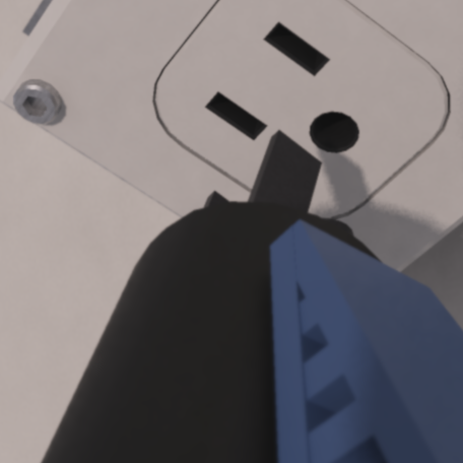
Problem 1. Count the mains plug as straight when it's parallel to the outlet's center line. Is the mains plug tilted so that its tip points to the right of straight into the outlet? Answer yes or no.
yes
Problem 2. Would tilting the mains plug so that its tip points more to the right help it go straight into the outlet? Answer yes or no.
no
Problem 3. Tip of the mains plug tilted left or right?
Right
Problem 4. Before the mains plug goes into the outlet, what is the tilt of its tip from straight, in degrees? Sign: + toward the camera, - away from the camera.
+2°
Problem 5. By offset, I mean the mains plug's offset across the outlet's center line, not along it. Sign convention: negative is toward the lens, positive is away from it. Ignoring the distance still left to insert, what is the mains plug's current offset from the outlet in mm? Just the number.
5.3
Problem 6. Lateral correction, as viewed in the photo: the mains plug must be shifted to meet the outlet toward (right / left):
Left
